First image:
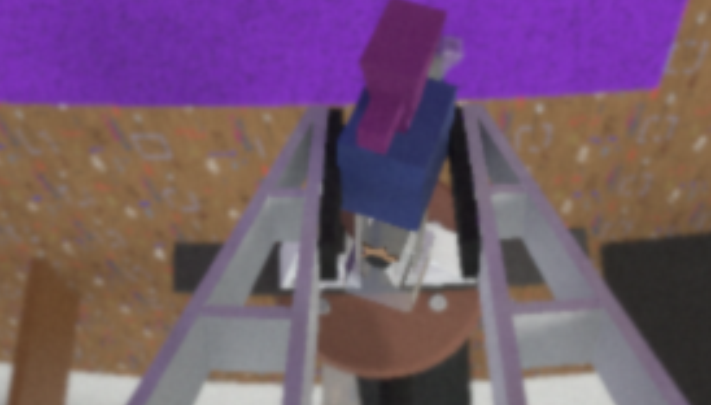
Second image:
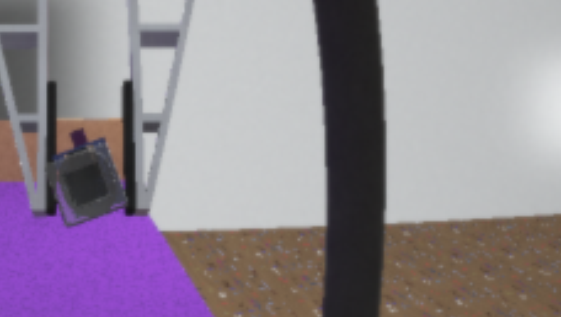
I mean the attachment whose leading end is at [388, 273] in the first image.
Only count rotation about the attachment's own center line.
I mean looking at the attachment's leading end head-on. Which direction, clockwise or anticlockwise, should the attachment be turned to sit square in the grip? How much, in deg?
20° clockwise
